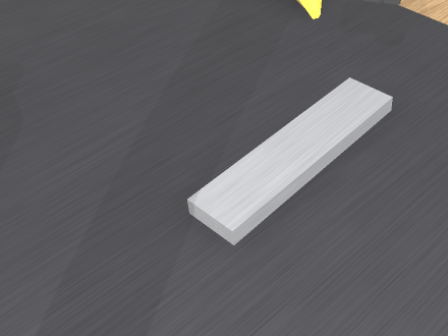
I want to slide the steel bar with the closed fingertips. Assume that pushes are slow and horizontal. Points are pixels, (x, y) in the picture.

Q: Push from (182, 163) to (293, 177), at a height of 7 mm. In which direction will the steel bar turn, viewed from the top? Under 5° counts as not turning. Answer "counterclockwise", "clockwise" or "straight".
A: counterclockwise
